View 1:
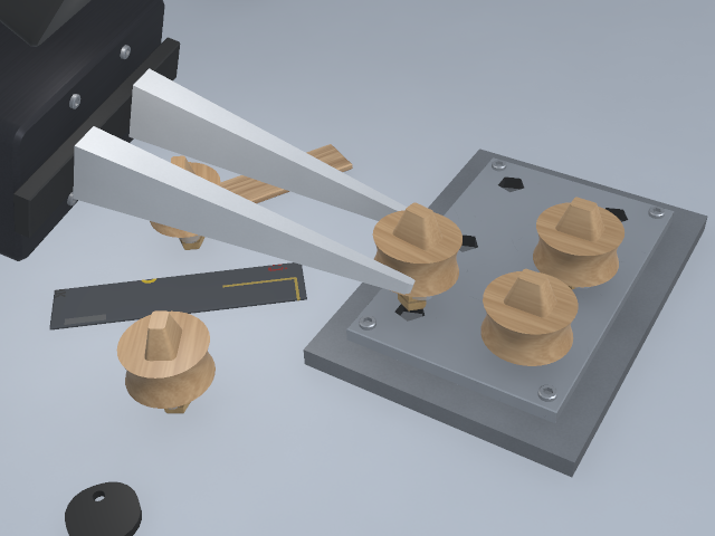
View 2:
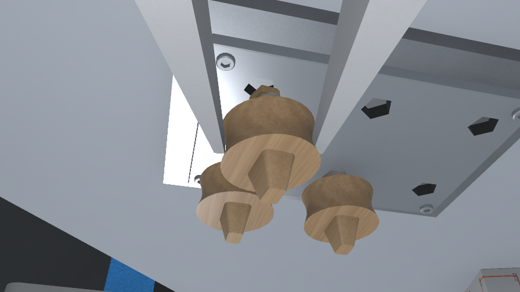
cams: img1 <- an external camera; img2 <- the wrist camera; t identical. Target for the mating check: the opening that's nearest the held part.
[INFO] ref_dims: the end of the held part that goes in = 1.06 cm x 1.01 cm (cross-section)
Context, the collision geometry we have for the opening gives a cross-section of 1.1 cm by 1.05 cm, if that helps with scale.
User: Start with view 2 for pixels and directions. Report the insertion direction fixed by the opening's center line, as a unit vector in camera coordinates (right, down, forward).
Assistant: [0.00, -0.77, 0.64]
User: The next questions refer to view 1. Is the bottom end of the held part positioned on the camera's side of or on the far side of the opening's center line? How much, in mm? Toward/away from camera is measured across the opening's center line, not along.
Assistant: Far side, 2 mm
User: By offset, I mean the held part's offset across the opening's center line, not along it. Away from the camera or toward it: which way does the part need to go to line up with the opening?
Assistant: toward
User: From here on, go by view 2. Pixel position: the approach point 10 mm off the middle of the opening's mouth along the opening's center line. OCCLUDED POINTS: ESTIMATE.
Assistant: x=260, y=109
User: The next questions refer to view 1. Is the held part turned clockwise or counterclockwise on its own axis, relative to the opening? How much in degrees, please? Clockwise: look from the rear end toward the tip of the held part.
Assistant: Clockwise, 9°
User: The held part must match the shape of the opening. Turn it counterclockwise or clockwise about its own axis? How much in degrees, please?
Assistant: Counterclockwise, 9°
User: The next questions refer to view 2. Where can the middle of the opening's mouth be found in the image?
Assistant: x=260, y=88
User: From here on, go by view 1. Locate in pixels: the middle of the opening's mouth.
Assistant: x=410, y=310
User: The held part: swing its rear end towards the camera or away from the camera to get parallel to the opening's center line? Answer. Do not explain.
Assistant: Towards
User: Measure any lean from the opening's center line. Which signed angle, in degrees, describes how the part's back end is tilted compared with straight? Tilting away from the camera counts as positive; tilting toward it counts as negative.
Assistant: +2°
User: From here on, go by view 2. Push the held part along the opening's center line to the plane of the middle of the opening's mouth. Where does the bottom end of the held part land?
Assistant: x=265, y=89
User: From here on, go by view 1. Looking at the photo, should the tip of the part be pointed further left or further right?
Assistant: It should be pointed further right.
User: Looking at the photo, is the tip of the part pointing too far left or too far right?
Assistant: It's pointing too far left.
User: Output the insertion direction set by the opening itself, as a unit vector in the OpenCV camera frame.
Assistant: [0.03, 0.76, 0.65]
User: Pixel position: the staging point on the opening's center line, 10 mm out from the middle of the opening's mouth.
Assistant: x=410, y=289
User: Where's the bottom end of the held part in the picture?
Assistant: x=412, y=302
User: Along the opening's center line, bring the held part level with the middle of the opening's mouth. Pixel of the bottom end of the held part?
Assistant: x=412, y=307
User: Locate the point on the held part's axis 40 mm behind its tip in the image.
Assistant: x=419, y=212
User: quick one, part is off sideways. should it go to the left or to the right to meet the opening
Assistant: to the left
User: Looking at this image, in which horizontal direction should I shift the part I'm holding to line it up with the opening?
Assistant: To the left.
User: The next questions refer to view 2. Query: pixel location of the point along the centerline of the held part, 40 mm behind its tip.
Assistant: x=272, y=194
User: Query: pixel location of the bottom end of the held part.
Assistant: x=265, y=94
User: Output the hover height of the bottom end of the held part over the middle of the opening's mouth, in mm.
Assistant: 2 mm
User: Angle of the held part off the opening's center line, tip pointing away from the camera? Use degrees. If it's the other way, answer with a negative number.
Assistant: -2
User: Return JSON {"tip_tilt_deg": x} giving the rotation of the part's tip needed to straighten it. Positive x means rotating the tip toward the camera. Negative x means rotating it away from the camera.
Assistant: {"tip_tilt_deg": -2}
